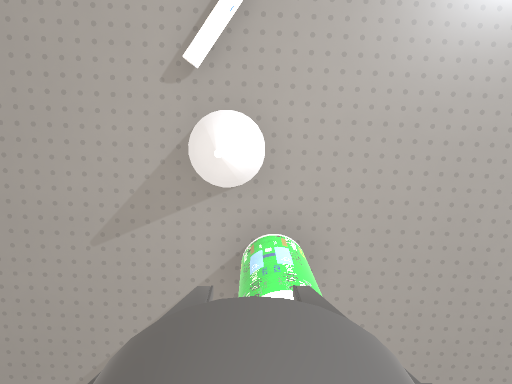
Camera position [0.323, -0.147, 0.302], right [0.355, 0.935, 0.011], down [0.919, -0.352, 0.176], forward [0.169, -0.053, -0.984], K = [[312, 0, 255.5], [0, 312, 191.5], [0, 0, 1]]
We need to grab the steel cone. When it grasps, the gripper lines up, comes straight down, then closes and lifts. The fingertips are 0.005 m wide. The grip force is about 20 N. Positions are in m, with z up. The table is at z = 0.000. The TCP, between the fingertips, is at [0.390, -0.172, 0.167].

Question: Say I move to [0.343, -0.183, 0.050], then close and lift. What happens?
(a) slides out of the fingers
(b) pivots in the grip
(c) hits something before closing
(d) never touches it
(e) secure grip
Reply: d
